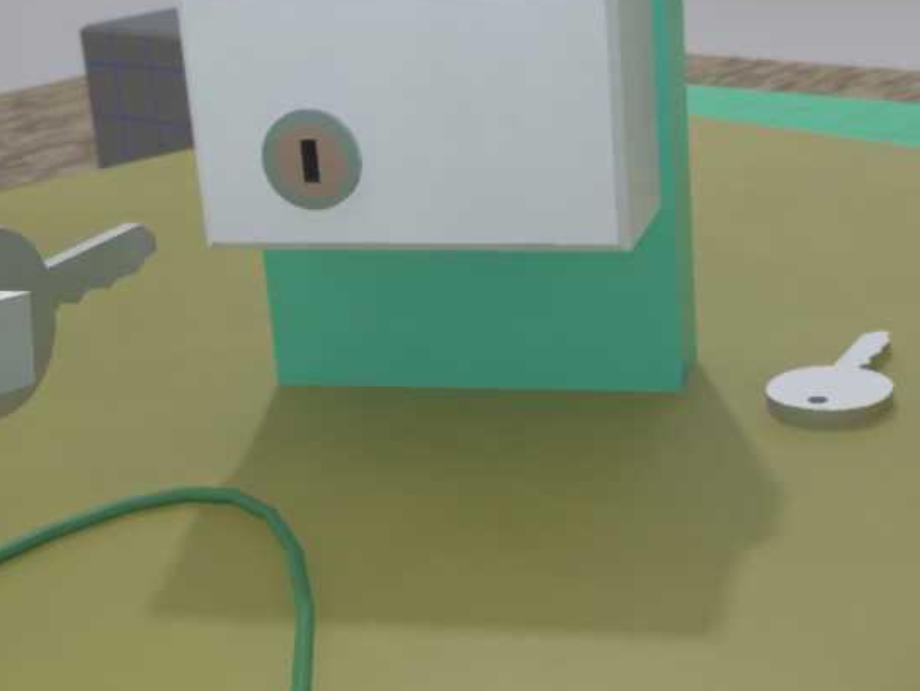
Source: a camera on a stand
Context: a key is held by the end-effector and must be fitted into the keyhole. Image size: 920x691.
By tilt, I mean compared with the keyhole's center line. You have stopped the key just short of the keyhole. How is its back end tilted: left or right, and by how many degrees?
Left, 9°
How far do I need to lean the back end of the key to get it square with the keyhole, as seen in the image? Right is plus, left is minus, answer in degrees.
9°
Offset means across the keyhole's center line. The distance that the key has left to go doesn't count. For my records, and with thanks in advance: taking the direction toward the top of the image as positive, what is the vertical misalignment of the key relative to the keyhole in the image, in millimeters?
+3.7 mm
